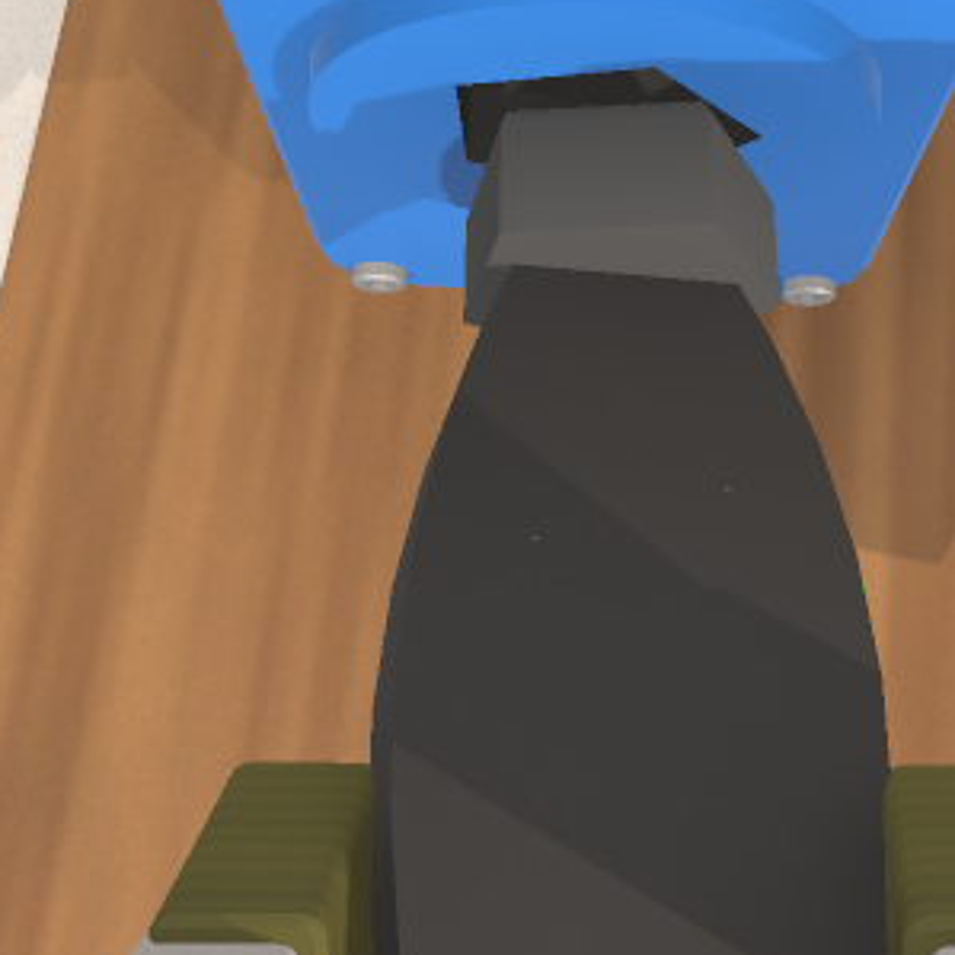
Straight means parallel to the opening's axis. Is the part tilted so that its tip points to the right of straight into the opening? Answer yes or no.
no
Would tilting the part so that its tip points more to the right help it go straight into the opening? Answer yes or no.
yes
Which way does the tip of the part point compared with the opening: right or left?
Left
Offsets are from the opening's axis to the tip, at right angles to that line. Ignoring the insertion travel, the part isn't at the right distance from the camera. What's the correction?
Move it farther from the camera.
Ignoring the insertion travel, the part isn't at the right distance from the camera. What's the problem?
It's too close to the camera.
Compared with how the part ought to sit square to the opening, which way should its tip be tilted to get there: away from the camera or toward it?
Toward it
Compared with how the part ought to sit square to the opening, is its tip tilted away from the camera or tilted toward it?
Away from the camera
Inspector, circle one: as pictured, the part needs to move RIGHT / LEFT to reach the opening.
Left
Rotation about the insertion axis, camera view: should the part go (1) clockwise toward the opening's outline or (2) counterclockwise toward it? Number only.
2
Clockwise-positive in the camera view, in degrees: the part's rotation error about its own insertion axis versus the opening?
12°
